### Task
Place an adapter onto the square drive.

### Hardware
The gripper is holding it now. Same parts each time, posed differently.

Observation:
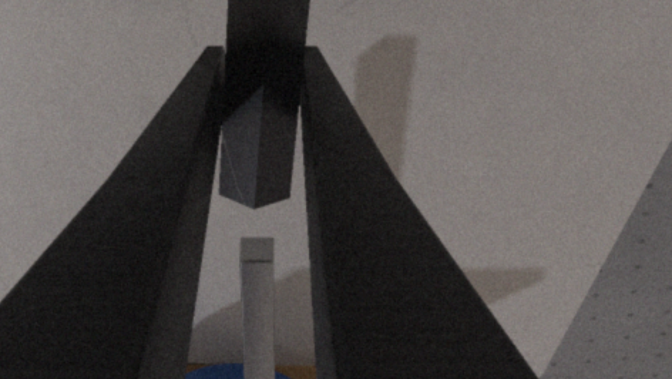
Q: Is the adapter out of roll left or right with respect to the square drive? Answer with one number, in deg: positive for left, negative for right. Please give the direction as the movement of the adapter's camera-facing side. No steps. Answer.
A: 0

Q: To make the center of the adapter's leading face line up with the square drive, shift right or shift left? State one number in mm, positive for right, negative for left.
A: 0

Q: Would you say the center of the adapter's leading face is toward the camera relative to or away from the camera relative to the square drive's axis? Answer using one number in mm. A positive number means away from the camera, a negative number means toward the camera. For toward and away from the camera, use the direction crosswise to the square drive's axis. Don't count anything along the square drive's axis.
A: -6

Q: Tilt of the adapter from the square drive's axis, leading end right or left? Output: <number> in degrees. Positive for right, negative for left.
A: -4

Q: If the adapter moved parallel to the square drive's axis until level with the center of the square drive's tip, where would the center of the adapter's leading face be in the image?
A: (256, 273)

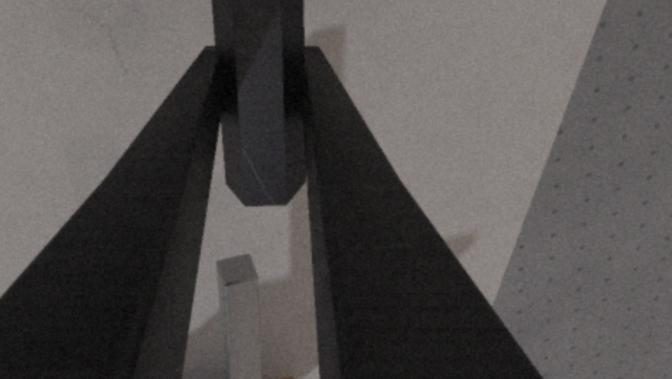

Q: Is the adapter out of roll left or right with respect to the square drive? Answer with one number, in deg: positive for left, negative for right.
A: -13

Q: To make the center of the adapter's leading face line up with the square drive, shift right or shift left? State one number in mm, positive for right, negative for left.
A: -6

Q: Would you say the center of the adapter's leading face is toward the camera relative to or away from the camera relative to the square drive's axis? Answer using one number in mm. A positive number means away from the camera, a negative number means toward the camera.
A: 1

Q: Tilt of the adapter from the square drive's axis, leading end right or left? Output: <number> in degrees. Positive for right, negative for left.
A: 1

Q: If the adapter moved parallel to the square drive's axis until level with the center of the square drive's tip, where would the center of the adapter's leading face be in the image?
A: (267, 264)

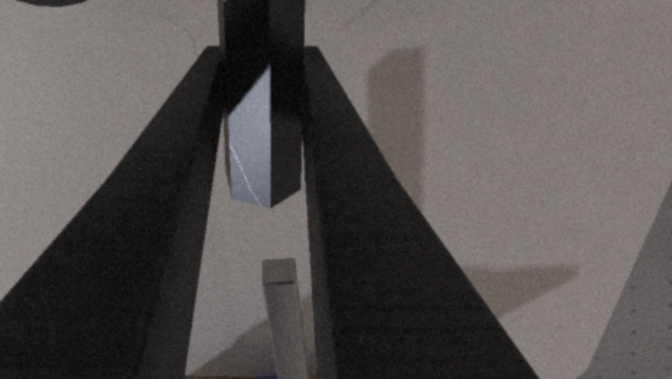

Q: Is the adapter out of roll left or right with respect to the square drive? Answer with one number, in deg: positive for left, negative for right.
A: -12

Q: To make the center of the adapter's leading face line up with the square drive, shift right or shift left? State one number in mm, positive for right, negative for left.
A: 1

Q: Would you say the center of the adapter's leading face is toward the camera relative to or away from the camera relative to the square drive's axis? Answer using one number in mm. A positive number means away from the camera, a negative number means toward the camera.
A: -3

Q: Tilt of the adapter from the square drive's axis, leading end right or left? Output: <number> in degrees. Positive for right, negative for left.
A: -5

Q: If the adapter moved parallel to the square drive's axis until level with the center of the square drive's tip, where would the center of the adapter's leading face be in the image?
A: (277, 283)

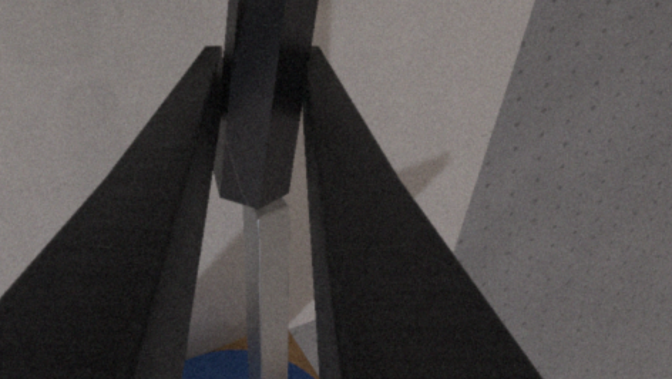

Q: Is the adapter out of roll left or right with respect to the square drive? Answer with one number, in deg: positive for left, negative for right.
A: 16

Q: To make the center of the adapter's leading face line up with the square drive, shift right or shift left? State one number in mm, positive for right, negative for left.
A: 3

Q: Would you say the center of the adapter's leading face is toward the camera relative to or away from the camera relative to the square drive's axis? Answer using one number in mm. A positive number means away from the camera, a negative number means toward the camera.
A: -3

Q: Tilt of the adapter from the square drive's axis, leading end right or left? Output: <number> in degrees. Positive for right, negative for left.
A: -6

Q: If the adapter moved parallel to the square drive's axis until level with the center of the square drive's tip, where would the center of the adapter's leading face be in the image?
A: (251, 212)

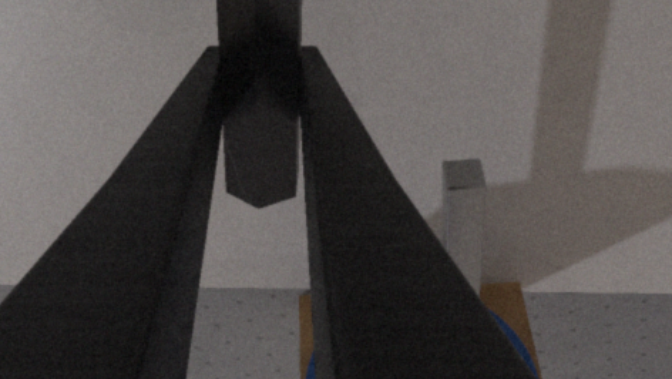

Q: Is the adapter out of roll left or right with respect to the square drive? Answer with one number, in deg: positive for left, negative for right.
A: 5

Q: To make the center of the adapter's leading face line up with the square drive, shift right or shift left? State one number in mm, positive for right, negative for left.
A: 33

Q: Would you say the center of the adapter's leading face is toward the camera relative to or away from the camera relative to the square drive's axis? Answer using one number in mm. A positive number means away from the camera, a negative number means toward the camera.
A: 0

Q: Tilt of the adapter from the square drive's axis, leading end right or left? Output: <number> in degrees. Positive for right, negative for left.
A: -7

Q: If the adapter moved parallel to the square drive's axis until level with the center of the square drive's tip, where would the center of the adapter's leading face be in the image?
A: (263, 186)

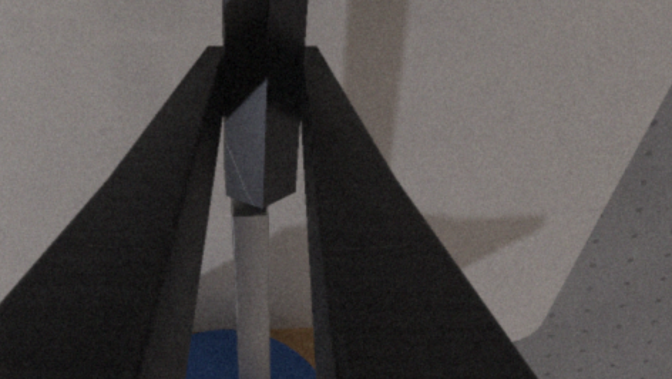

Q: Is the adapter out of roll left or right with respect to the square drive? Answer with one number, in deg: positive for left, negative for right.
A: -3

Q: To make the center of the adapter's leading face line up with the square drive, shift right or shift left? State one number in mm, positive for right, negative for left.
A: -2

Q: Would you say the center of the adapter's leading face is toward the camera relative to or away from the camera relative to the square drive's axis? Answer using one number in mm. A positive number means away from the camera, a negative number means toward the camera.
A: 0

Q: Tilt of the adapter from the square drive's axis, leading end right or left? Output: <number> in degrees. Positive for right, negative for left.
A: -2

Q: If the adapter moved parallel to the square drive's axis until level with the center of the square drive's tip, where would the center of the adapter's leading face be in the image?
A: (259, 200)

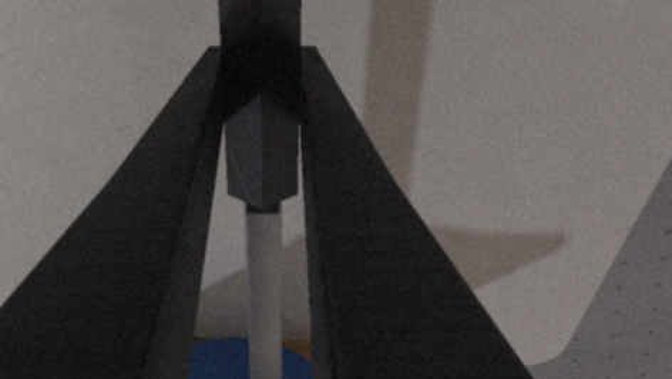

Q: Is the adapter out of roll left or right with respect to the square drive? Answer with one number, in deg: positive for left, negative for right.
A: 0

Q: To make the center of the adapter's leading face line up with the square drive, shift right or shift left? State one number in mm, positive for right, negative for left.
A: 0

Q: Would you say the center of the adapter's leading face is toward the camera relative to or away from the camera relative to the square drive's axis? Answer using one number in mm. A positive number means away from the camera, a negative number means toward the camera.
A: 0

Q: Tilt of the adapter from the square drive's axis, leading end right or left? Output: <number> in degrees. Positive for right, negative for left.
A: 0

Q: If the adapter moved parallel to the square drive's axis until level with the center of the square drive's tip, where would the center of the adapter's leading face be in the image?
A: (263, 199)

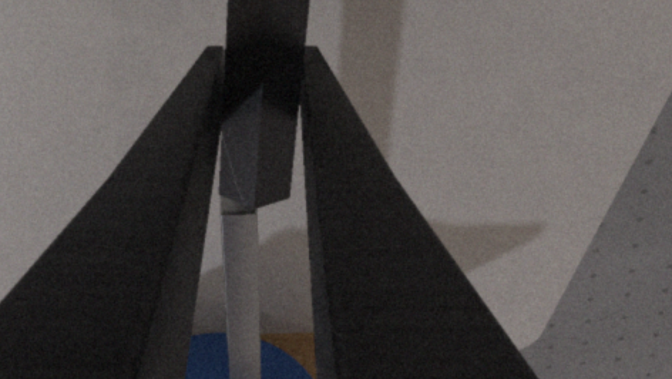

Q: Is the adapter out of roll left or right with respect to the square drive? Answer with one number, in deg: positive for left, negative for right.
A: 2

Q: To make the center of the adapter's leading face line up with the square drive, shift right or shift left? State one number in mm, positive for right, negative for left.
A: -3

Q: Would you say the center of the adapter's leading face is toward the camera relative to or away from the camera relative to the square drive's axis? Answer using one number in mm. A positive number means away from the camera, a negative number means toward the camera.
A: -2

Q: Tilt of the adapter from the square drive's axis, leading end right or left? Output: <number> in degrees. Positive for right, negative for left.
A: -4

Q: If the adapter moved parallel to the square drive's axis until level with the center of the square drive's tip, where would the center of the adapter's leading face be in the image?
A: (255, 208)
